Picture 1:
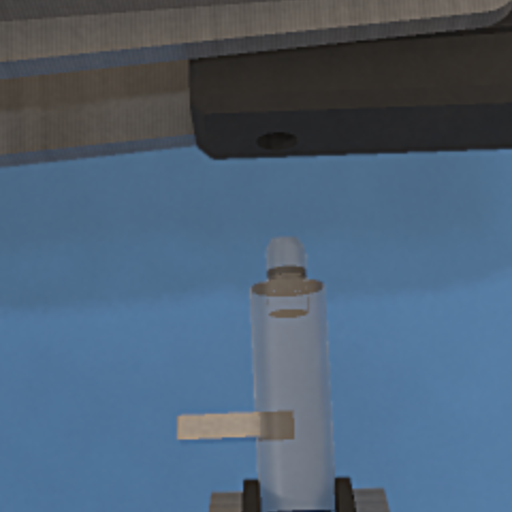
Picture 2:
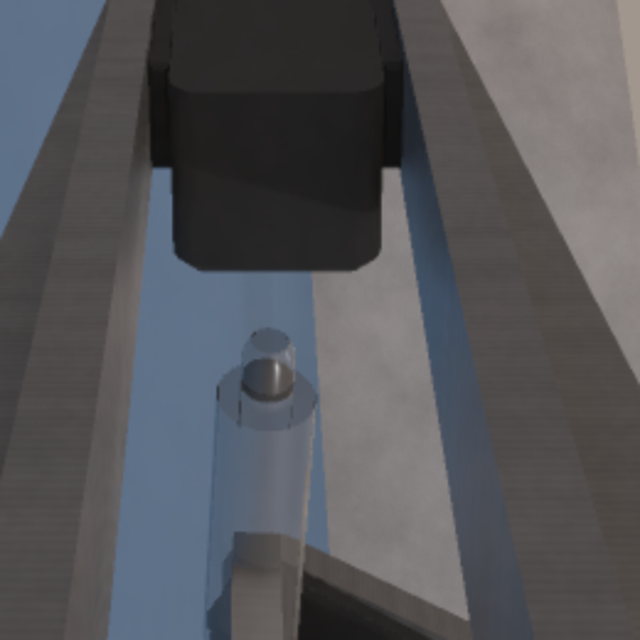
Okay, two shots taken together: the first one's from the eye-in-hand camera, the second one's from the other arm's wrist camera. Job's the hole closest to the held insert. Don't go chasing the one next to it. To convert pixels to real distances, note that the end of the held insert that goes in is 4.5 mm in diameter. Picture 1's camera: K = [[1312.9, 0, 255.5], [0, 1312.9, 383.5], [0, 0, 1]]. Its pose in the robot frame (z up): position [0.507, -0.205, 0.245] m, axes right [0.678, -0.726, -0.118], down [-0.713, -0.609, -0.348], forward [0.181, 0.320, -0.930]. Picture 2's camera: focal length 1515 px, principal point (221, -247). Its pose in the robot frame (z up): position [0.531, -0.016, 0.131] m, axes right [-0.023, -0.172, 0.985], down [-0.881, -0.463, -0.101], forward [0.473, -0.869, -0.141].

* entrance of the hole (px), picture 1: (277, 141)
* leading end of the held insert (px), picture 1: (285, 240)
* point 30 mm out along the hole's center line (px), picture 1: (285, 391)
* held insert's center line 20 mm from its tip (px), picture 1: (293, 414)
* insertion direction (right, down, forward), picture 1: [-0.03, -0.97, 0.24]
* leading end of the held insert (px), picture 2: (269, 340)
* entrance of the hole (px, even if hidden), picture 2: (254, 211)
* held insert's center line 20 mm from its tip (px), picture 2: (256, 533)
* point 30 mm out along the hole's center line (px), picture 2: (257, 514)
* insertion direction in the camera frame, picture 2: [-0.01, -0.96, -0.28]
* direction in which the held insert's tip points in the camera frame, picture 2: [0.05, -0.96, -0.29]
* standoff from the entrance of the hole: 13 mm
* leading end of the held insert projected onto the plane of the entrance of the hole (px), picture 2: (269, 207)
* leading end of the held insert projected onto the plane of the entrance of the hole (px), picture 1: (281, 136)
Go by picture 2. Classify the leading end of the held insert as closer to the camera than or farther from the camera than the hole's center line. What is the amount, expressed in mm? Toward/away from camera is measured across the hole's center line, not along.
1 mm farther
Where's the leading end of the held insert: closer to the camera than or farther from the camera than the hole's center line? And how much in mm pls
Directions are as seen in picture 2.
1 mm farther
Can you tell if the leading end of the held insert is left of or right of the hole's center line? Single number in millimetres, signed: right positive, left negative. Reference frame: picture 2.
+1
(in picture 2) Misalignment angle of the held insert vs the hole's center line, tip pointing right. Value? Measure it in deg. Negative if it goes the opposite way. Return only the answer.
+4
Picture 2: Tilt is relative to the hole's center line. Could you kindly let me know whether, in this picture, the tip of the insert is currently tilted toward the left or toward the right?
The tip is tilted toward the right.
